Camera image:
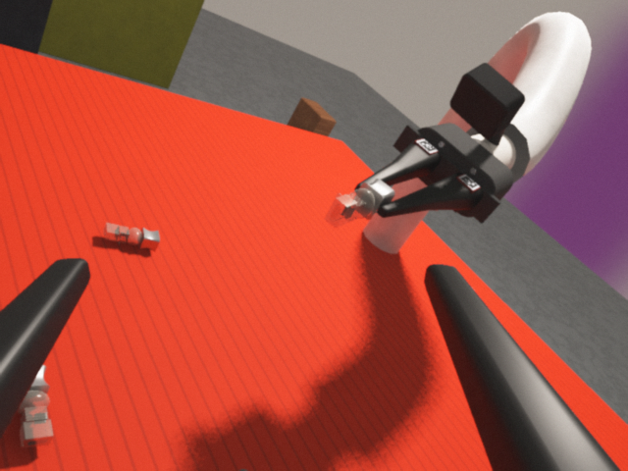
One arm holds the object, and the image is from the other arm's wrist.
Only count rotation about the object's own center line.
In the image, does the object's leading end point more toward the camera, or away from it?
toward
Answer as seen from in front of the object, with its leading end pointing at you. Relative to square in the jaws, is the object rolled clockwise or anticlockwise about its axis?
anticlockwise
